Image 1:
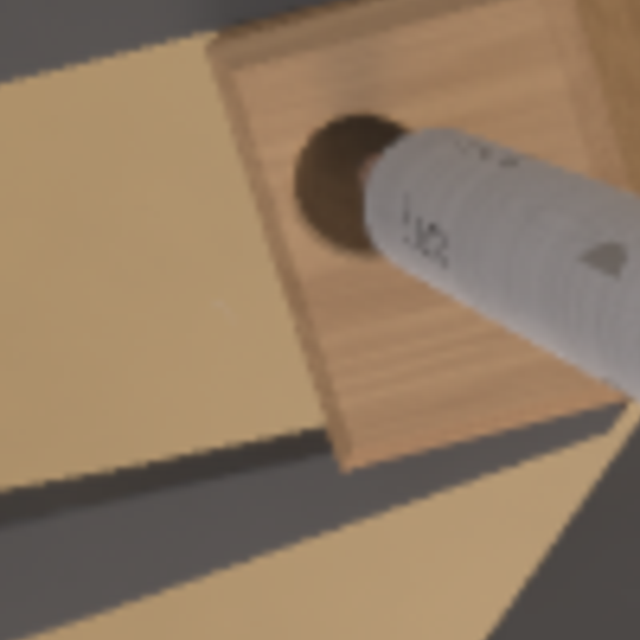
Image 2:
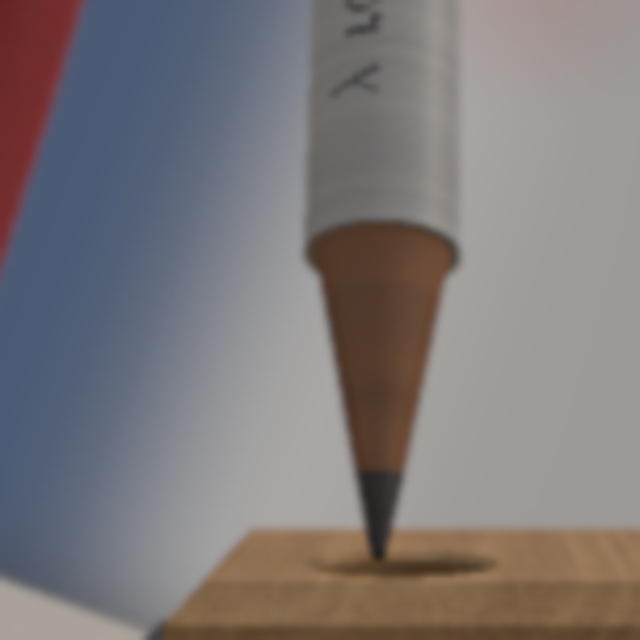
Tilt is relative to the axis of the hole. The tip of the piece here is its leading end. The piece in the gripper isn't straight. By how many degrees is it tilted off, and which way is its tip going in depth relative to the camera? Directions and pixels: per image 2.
26°, tip toward the camera
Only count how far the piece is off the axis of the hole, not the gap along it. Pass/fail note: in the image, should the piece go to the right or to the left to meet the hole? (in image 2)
To the right
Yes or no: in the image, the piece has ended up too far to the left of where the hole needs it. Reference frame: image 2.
Yes
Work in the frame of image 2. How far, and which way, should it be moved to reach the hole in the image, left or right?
1.7 mm right
